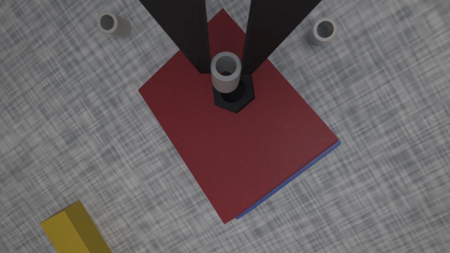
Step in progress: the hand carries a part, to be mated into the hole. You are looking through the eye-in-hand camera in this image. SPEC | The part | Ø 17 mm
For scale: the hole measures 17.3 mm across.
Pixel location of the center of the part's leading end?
(225, 79)

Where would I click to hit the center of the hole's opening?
(232, 89)

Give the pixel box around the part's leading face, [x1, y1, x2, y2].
[212, 67, 239, 92]

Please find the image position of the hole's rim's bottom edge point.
(232, 102)

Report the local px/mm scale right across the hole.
1.4

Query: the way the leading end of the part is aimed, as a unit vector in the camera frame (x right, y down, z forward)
[-0.01, 0.16, 0.99]

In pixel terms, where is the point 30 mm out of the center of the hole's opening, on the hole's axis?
(214, 76)

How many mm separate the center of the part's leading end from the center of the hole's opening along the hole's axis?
11.6 mm

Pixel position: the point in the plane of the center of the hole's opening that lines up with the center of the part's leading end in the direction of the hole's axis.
(231, 84)

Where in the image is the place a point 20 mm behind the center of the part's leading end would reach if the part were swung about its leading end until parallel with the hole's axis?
(213, 70)

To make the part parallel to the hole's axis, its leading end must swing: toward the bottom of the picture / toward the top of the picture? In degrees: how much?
Up, 2 deg

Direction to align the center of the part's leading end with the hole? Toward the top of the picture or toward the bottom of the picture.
Down

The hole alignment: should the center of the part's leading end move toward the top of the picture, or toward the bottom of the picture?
Down

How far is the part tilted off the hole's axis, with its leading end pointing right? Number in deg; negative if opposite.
-21

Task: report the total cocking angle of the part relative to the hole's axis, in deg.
21 deg
